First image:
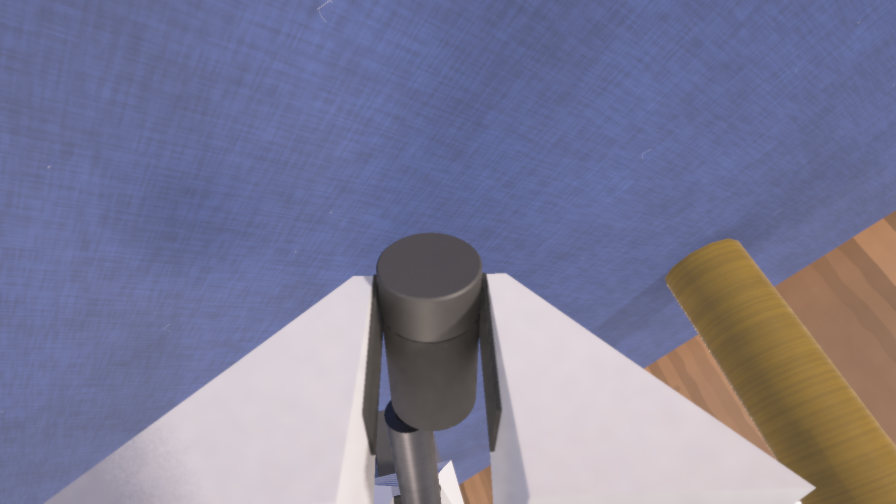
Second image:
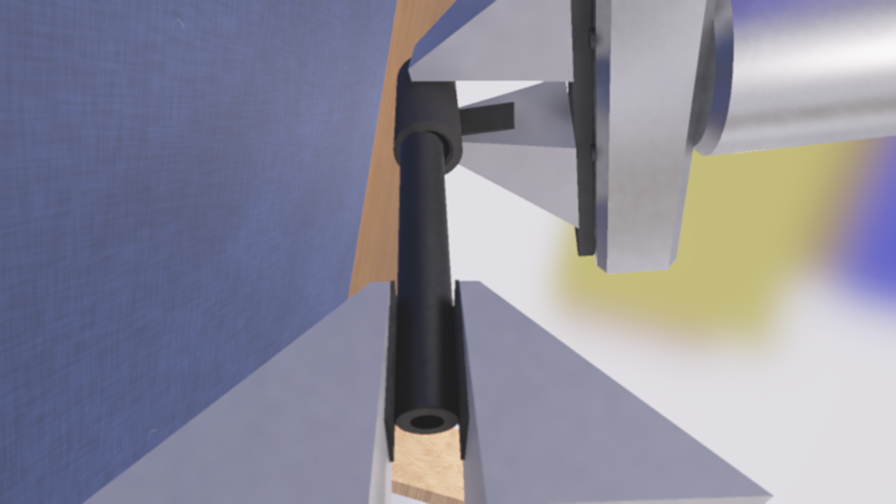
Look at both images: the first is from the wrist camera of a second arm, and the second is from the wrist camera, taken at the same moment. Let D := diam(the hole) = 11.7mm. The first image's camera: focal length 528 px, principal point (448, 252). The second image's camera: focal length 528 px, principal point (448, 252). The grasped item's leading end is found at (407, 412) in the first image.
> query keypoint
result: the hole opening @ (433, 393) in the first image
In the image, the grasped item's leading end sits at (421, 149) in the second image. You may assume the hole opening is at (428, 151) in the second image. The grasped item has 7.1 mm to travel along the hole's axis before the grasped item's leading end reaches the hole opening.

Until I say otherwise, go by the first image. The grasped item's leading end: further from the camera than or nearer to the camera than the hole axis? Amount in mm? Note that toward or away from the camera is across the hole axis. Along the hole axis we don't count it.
0.7 mm further
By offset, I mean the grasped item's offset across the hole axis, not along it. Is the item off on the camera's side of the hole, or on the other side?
the other side
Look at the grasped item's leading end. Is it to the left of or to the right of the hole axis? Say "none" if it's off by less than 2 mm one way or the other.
left
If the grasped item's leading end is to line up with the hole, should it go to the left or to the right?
right
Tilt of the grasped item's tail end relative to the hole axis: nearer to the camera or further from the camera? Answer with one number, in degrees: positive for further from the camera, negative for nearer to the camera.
0
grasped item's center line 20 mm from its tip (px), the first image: (415, 458)
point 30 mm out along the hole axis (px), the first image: (436, 466)
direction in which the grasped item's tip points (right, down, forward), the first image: [-0.04, -0.78, -0.63]
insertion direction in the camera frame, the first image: [0.00, -0.78, -0.63]
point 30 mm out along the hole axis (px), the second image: (430, 230)
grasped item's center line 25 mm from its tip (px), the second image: (423, 221)
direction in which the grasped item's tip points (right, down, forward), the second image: [-0.05, -0.75, 0.66]
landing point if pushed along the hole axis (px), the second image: (421, 132)
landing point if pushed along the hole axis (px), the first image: (406, 393)
